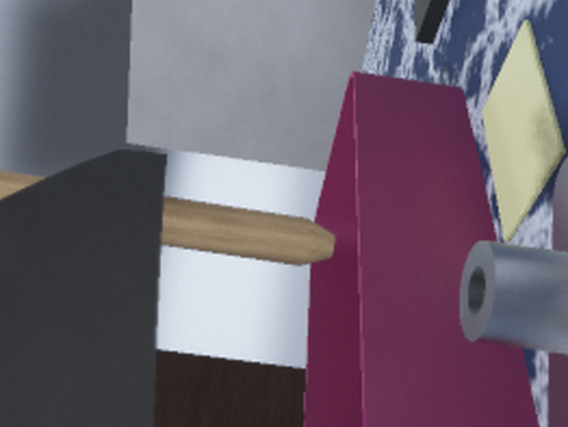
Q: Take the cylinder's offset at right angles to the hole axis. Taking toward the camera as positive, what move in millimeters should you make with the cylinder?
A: -3.3 mm
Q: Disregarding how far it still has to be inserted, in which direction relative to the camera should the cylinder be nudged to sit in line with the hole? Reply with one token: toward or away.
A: away
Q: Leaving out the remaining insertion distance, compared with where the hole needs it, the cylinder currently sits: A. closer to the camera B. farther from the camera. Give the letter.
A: A
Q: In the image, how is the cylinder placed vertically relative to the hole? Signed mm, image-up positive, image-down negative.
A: +5.0 mm
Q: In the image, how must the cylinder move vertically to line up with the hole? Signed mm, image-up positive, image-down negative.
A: -5.0 mm
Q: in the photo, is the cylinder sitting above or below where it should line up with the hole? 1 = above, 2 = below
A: 1
